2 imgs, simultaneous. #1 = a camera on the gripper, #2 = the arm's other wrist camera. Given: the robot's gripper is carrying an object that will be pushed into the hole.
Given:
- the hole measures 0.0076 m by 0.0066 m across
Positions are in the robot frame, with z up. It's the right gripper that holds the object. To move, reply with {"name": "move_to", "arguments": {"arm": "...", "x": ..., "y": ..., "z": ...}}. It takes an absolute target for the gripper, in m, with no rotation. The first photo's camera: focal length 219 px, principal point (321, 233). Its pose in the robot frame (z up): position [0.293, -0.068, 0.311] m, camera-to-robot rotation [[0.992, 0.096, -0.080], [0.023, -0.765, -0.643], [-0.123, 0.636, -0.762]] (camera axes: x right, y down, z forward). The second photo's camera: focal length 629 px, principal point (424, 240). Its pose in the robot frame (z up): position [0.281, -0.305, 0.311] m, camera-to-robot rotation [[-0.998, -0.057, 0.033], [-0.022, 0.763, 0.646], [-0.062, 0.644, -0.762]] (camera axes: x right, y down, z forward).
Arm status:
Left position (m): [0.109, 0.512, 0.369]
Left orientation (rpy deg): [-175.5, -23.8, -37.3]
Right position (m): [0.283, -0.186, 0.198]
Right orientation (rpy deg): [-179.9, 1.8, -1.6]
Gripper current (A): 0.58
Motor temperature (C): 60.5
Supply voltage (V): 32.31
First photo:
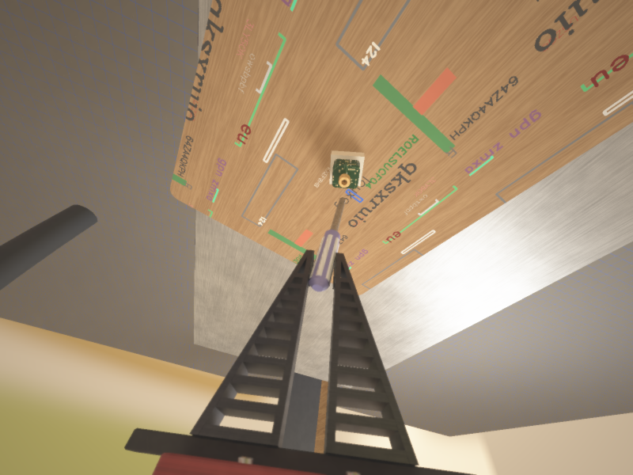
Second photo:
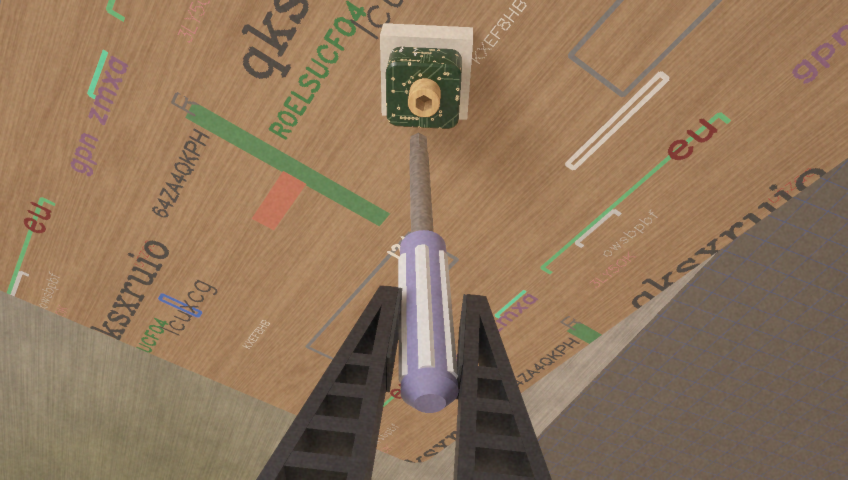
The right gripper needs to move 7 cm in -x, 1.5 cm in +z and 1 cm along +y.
{"name": "move_to", "arguments": {"arm": "right", "x": 0.213, "y": -0.176, "z": 0.213}}

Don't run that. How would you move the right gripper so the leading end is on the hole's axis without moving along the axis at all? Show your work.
Now at [0.283, -0.186, 0.198]
Move by [0.000, 0.003, 0.000]
x: 0.283 + 0.000 = 0.283
y: -0.186 + 0.003 = -0.183
z: 0.198 + 0.000 = 0.198
Final answer: {"name": "move_to", "arguments": {"arm": "right", "x": 0.283, "y": -0.183, "z": 0.198}}

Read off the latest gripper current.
0.58 A
